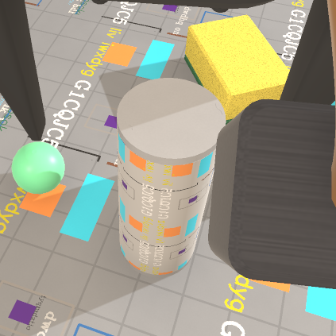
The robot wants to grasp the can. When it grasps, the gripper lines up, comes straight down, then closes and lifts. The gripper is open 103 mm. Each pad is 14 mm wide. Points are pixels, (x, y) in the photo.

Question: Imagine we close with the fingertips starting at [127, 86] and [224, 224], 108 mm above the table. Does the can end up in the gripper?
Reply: Yes
